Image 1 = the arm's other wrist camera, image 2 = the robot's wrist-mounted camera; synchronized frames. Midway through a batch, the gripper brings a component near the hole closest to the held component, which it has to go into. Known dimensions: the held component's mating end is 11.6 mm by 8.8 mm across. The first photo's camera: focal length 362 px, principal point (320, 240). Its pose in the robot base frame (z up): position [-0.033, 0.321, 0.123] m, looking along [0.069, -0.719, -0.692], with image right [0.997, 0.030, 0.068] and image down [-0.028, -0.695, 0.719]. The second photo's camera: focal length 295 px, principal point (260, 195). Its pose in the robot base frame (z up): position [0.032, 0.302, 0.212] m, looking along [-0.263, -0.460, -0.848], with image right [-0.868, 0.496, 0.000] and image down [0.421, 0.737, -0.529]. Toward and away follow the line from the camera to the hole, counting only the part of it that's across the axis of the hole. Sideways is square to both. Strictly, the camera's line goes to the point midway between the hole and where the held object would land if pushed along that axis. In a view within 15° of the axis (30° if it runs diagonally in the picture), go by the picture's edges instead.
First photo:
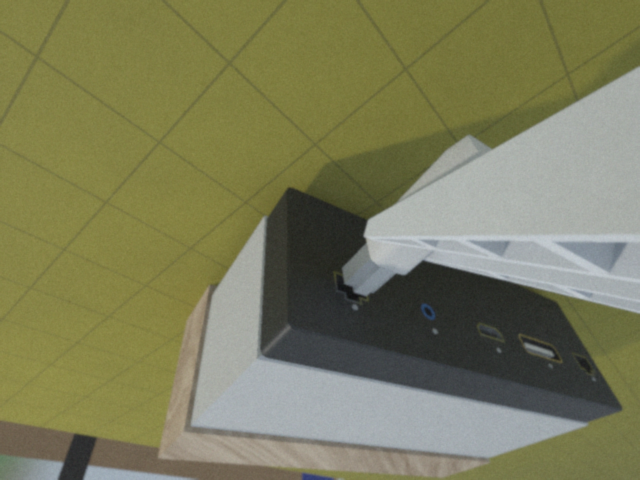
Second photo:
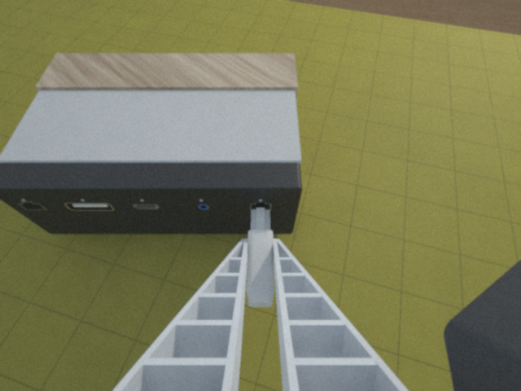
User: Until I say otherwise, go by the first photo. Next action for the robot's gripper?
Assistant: It's lined up and straight, so guide it straight in.

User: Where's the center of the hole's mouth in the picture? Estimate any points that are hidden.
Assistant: (351, 286)

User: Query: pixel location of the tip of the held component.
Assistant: (357, 280)

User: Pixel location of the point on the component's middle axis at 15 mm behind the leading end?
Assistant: (385, 254)

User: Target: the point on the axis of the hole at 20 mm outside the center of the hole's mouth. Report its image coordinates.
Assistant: (388, 251)

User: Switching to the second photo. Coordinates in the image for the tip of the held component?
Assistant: (260, 211)

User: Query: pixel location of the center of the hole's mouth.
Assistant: (260, 207)

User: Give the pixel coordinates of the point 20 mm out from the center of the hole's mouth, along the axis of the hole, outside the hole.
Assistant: (260, 236)

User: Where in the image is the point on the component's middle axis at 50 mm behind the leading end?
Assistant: (260, 293)

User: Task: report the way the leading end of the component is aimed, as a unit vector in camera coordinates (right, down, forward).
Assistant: [0.00, -0.85, 0.53]

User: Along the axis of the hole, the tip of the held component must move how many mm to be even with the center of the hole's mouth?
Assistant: 4 mm

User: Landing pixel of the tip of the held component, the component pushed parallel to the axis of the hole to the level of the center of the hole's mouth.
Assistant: (260, 206)

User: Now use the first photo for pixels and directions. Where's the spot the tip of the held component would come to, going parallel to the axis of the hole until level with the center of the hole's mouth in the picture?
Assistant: (351, 286)
